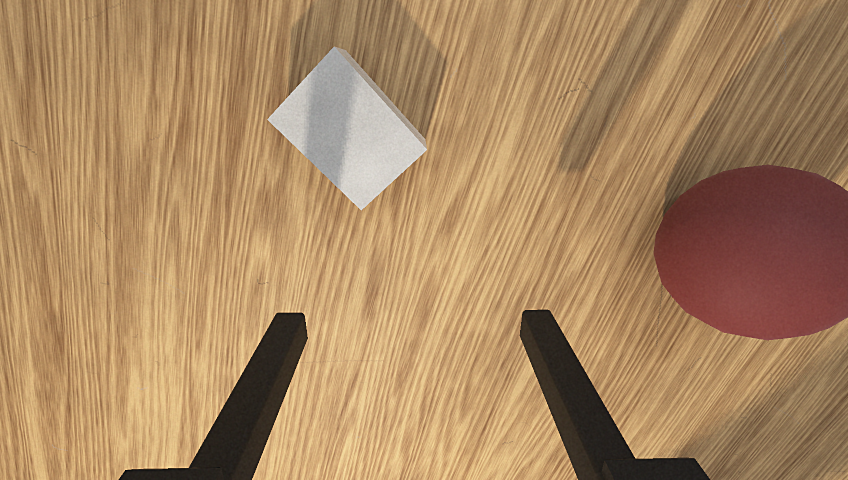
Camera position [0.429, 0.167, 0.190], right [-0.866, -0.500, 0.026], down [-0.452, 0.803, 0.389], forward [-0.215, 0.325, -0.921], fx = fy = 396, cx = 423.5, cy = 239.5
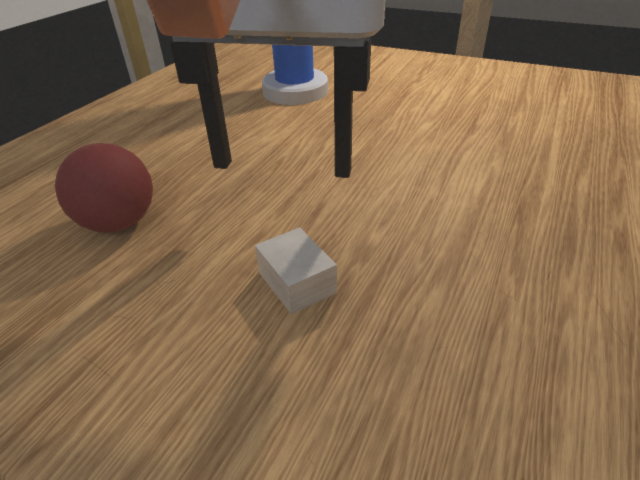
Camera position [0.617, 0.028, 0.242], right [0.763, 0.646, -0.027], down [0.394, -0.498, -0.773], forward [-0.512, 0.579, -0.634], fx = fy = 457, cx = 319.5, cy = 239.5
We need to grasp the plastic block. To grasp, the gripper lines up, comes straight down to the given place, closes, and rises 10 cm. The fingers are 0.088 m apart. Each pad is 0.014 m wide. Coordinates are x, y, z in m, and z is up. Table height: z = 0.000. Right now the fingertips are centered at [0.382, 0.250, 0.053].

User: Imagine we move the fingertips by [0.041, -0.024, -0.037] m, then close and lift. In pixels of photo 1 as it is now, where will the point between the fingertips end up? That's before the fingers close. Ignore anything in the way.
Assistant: [361, 201]

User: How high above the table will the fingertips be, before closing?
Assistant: 0.016 m

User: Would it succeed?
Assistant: No.
